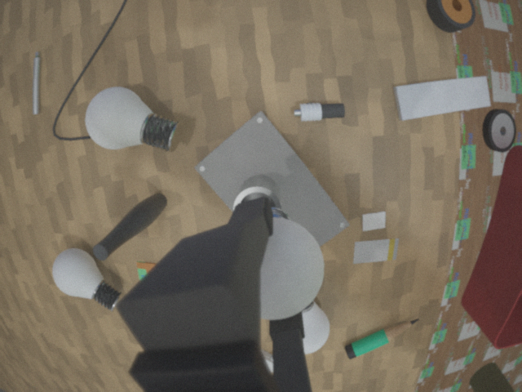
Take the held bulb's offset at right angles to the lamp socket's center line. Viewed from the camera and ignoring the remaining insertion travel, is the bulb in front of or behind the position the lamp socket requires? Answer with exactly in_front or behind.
behind

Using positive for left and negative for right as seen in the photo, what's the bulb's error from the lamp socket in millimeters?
-11.5 mm

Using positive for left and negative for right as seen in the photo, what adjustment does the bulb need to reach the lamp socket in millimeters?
+11.5 mm

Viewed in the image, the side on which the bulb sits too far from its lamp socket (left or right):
Right
